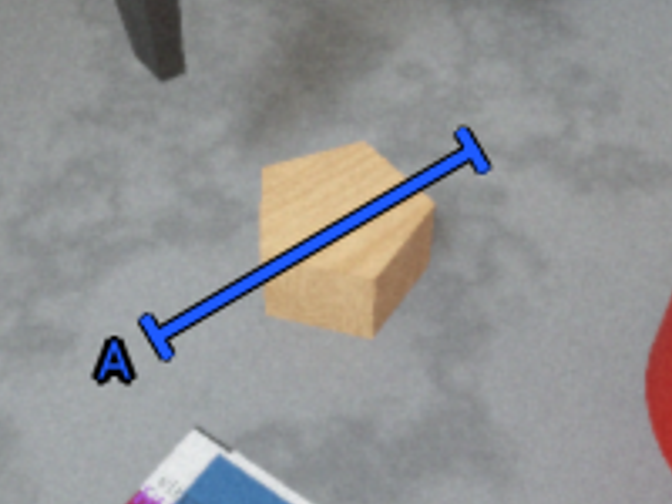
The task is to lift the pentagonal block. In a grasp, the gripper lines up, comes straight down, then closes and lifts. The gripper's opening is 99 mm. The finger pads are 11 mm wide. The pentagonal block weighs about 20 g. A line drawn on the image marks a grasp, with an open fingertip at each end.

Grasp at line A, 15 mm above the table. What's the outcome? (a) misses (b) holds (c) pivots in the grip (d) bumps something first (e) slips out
b
